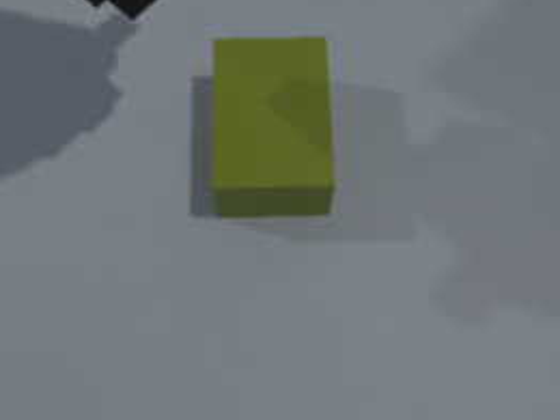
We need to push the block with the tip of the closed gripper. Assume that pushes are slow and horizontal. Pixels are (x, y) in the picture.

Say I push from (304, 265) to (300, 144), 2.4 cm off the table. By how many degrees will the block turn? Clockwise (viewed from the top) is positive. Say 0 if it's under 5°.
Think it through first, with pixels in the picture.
In the picture, it goes mostly up.
The center of mass is at (271, 127). Projected to the push's height, it's at (271, 118).
The push's line passes right of the center of mass.
Pushing up, right of the center of mass, turns it counterclockwise.
Answer: -16
